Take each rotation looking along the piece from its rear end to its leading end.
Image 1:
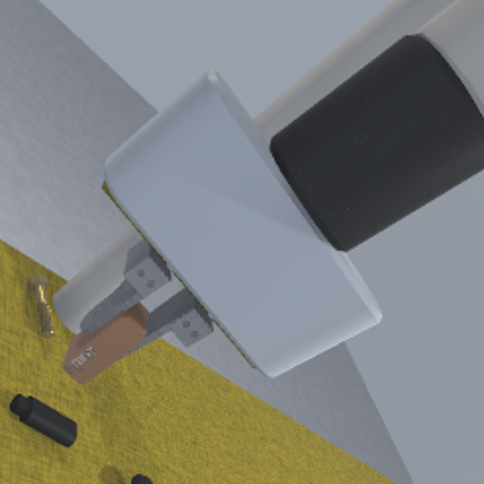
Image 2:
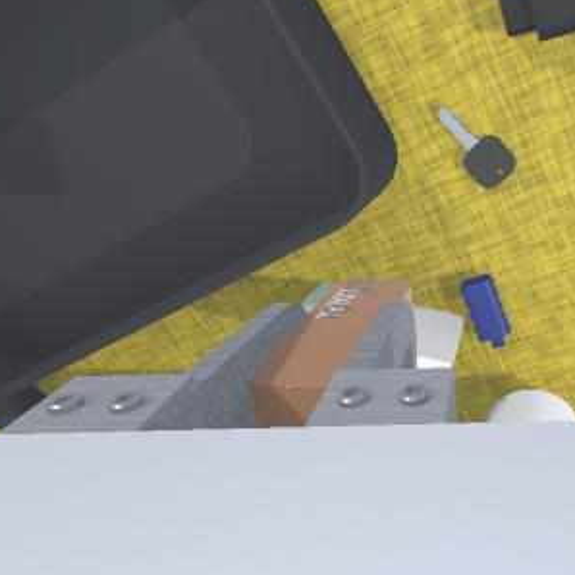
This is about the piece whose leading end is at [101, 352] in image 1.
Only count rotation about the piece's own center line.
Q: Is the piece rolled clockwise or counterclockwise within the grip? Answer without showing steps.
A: Clockwise
